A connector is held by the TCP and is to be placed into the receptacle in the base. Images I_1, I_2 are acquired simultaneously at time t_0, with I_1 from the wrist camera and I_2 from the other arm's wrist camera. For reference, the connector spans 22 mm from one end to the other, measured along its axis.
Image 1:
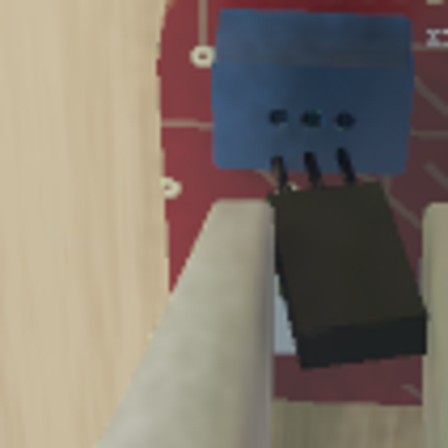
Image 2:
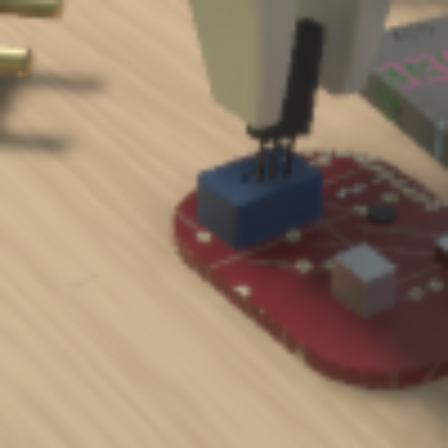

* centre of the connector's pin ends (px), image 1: (309, 157)
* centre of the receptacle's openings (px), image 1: (311, 120)
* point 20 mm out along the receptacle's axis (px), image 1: (304, 300)
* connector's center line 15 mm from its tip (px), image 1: (344, 276)
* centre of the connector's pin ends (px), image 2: (272, 178)
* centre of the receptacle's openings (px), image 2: (260, 173)
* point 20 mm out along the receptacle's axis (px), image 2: (262, 46)
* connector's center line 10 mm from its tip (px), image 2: (281, 110)
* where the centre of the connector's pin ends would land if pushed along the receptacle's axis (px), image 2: (272, 183)
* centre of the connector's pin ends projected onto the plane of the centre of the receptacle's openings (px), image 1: (309, 151)
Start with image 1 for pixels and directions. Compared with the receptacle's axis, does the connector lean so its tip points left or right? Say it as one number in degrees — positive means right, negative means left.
-11
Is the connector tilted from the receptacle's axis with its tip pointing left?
yes
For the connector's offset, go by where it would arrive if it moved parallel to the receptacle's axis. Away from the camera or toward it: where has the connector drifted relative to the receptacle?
Away from it
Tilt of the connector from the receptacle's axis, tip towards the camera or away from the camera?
away
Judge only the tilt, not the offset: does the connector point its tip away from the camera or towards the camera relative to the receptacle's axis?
away
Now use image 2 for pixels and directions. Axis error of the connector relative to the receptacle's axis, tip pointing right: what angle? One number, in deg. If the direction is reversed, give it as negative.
-6
